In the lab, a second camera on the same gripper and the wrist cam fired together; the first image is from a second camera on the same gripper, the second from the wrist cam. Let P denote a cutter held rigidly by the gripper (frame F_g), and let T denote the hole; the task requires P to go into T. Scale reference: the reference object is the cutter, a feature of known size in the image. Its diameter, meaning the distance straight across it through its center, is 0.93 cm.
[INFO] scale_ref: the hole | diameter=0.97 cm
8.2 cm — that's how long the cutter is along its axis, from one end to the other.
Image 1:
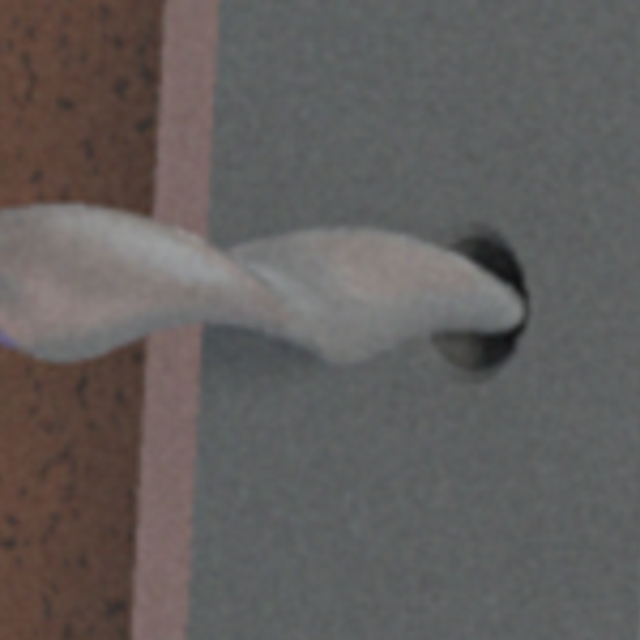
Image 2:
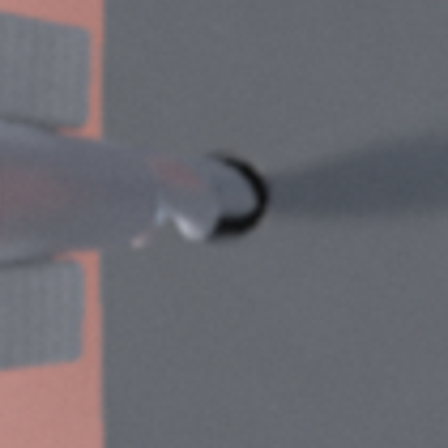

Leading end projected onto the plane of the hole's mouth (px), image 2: [219, 198]
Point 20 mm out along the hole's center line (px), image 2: [189, 196]
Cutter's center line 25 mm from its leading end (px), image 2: [167, 197]
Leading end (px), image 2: [219, 198]
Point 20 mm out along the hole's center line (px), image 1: [259, 294]
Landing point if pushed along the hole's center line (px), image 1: [475, 302]
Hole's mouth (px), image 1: [464, 303]
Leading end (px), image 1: [474, 301]

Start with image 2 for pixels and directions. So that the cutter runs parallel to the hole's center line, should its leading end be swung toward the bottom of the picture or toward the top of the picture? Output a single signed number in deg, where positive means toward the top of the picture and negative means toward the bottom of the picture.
0
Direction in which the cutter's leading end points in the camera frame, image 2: [0.06, 0.04, 1.00]
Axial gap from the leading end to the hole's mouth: 0 mm
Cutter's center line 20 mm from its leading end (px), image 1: [268, 292]

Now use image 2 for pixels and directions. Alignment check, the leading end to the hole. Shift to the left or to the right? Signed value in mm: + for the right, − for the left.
+1

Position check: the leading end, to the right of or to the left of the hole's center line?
Left
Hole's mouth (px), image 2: [227, 197]

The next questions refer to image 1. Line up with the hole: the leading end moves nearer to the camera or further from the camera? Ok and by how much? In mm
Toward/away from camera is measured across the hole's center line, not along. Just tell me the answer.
Further, 1 mm

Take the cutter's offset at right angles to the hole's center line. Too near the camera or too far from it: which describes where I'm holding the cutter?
Too near the camera.
